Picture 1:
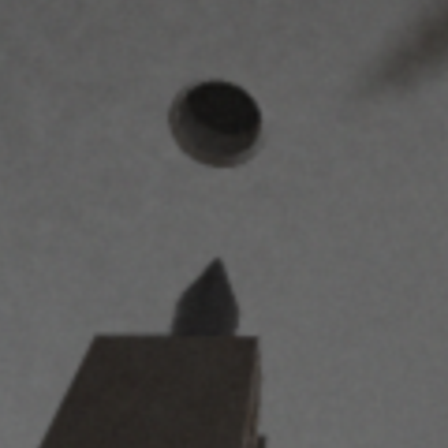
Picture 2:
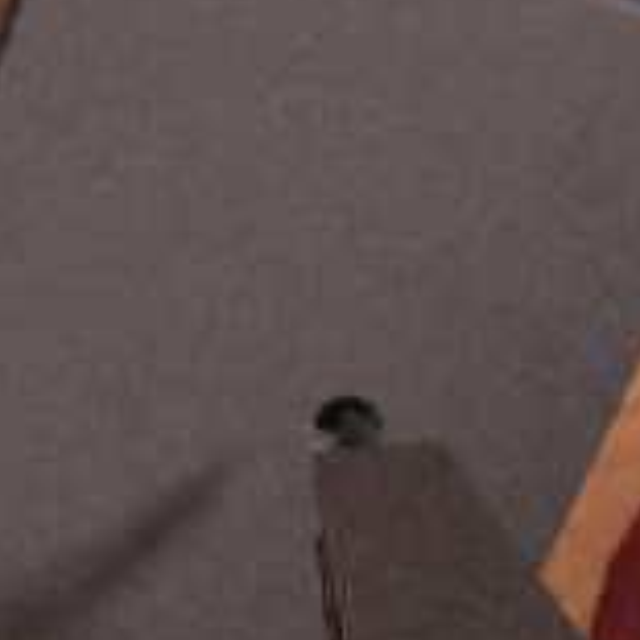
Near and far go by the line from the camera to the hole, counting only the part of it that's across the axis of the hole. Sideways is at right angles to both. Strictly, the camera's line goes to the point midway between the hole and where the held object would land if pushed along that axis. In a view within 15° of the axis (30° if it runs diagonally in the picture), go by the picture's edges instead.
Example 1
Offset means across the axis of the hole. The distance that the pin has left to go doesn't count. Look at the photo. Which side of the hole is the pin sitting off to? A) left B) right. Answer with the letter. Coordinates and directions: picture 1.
B

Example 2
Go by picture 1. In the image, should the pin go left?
Yes

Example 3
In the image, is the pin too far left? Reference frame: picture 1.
No

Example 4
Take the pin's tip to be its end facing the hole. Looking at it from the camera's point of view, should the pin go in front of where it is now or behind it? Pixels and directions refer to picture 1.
front

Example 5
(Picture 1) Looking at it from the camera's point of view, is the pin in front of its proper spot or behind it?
behind

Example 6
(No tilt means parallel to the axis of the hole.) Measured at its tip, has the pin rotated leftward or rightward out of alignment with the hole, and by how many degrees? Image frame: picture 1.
Leftward, 3°

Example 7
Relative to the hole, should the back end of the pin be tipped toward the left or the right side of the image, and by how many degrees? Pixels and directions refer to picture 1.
Toward the left side, 3 degrees

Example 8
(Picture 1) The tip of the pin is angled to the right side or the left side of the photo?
It is angled to the left side.
